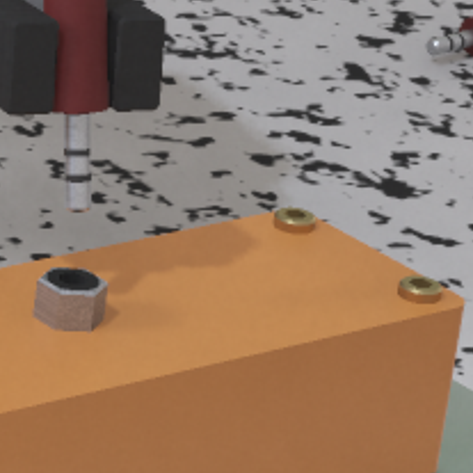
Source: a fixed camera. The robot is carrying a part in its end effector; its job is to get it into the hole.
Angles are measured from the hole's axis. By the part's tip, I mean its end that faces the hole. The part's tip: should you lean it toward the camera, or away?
away

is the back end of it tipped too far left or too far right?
left

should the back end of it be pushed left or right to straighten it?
right

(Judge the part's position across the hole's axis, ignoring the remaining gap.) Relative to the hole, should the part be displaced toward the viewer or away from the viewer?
Toward the viewer
